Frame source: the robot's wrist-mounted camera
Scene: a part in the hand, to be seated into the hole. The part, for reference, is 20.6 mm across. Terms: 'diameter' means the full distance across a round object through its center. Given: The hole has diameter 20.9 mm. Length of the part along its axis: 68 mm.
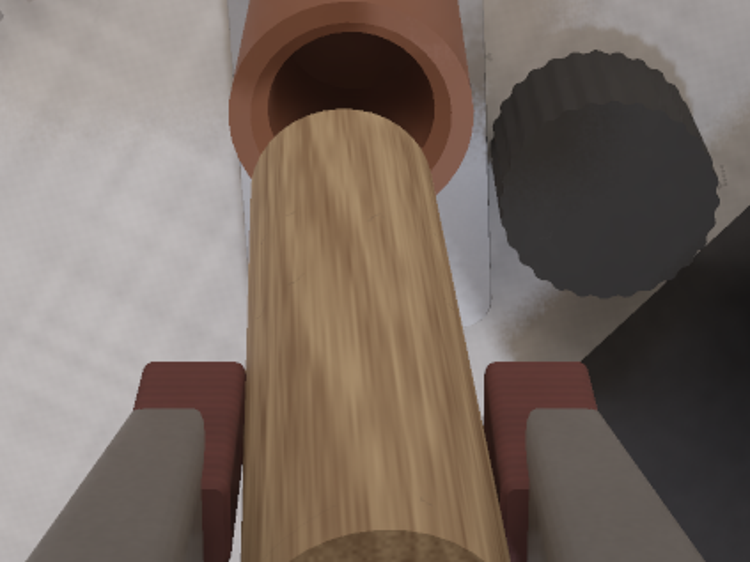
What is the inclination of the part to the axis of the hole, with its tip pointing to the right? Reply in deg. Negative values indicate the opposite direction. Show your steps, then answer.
Tip at (341, 192)
50 mm back along its center line: (367, 482)
If it were straight, that would be at (331, 480)
The difference has a component of 36.2 px to the right
At about 12.13 px/mm, that's 36.2 / 12.13 = 3.0 mm
Its rear end leans asin(3.0 / 50) = 3° that way, so its tip points to the left
So: -3
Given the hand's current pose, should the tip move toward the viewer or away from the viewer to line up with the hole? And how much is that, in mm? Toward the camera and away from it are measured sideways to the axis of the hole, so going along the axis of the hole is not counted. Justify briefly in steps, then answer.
Tip at (341, 192), hole at (351, 116)
Gap along the axis ≈ 18.0 mm
Pushed straight in, it lands at (344, 123)
Its miss has a component of 7.1 px away from the viewer
Scale that way ≈ 7.41 px/mm
Offset = 7.1 / 7.41 = 1.0 mm
So: toward, 1.0 mm
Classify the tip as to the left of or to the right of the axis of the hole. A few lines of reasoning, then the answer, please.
Tip at (341, 192), hole at (351, 116)
Gap along the axis ≈ 18.0 mm
Pushed straight in, it lands at (344, 123)
Its miss has a component of 6.3 px to the left
Scale that way ≈ 8.1 px/mm
Offset = 6.3 / 8.1 = 0.8 mm
So: left
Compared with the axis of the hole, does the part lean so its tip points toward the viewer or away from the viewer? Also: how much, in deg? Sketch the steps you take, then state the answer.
If it were straight, the part would be seen about 28° from end-on
It's seen about 28° from end-on
Its rear end leans 28 - 28 = 0°
So: 0 deg
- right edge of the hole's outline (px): (435, 119)
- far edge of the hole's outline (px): (348, 192)
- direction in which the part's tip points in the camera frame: [-0.06, -0.29, 0.96]
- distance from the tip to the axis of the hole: 1.2 mm
